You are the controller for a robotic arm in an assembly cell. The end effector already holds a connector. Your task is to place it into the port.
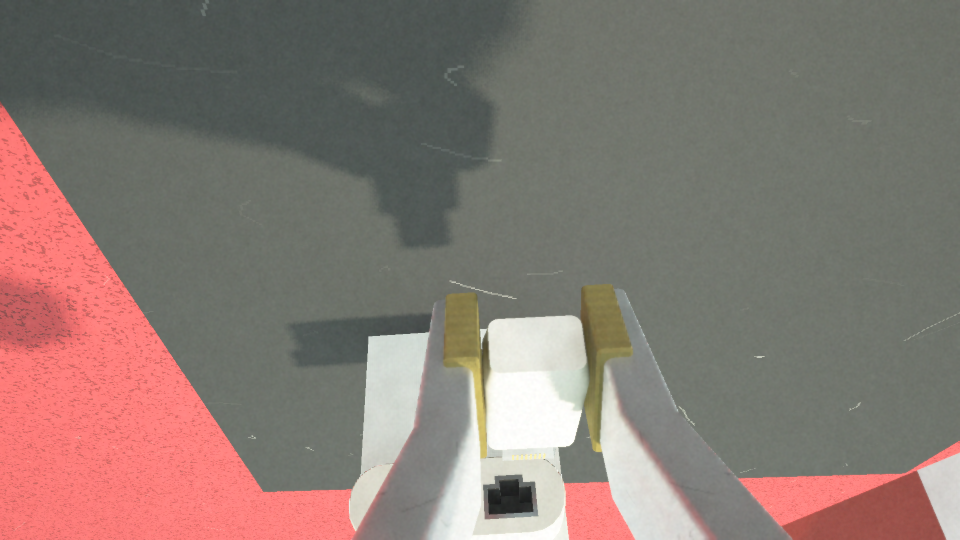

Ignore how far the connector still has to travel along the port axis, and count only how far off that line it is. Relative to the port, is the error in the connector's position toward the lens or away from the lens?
Away from the lens
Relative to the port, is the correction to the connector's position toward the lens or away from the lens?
Toward the lens
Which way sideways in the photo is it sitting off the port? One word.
right
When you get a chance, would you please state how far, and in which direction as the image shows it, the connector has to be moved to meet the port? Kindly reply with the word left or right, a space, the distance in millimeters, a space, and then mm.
left 4.5 mm
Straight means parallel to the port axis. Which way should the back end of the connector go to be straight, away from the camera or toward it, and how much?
Away from the camera, 2 degrees.
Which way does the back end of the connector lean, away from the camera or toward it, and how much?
Toward the camera, 2 degrees.
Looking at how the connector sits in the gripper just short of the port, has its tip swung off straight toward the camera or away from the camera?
Its tip has swung 2° away from the camera.
